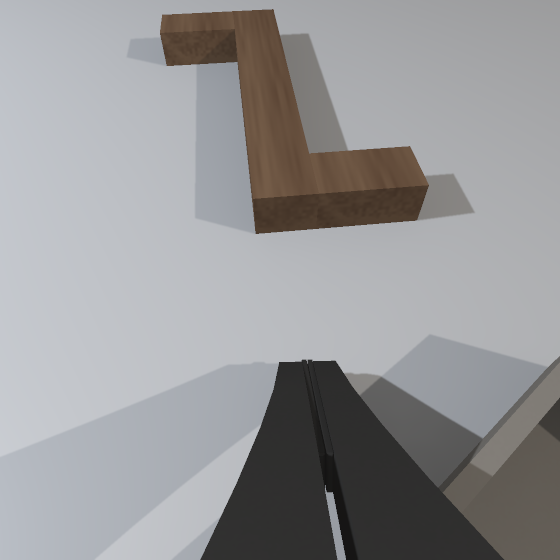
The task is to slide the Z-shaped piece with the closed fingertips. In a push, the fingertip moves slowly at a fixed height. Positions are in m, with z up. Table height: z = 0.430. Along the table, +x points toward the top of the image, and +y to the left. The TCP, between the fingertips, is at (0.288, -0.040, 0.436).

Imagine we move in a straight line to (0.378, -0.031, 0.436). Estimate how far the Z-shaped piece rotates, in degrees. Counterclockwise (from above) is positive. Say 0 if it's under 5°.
0

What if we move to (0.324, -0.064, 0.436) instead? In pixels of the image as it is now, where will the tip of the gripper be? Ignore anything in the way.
(384, 259)

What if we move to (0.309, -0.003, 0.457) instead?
(154, 249)
